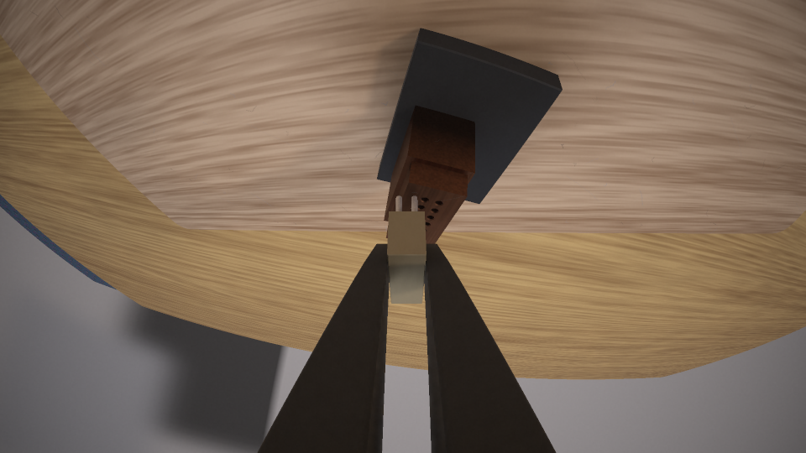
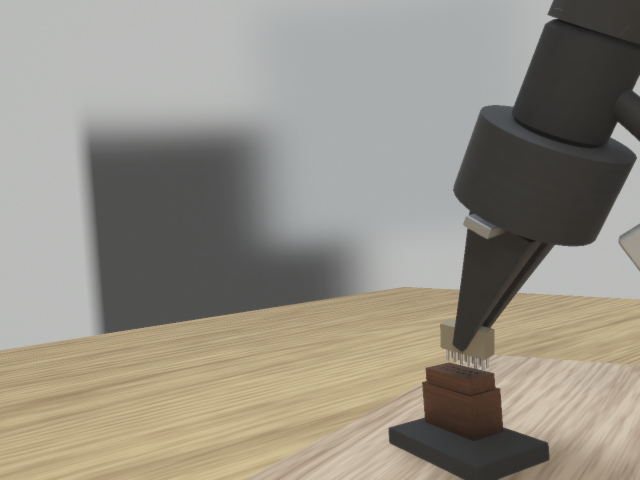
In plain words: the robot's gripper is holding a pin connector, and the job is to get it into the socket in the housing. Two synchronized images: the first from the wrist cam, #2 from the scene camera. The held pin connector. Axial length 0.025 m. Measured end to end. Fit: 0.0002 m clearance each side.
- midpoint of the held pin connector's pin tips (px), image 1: (406, 222)
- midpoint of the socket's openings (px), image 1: (422, 219)
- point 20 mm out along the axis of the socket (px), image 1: (416, 268)
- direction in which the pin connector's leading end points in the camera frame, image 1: [0.00, -0.79, 0.62]
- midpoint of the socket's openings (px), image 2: (458, 370)
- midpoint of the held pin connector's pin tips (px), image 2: (467, 363)
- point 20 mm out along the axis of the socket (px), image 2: (456, 338)
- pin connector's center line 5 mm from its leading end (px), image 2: (467, 356)
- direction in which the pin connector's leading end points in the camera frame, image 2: [0.07, 0.98, 0.19]
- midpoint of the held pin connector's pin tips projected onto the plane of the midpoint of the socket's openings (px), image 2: (467, 369)
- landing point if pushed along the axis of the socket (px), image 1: (407, 213)
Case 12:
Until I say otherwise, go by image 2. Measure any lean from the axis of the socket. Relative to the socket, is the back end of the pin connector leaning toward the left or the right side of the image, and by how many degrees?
Toward the right side, 2.7 degrees
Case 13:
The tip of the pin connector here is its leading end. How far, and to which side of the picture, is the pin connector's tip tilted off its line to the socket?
2.7° to the left
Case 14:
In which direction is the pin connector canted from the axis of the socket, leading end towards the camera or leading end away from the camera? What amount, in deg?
away, 10.1 deg
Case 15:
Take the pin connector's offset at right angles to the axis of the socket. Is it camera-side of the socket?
No.
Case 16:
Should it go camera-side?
Yes.
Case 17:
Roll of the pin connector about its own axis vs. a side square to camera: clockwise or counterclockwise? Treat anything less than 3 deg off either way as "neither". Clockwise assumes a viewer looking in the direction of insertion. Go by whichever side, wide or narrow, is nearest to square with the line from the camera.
clockwise
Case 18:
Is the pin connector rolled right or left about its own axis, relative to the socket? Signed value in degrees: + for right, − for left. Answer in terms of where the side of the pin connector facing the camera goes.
13.8
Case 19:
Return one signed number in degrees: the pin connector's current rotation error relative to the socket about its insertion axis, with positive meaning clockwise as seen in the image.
-13.8
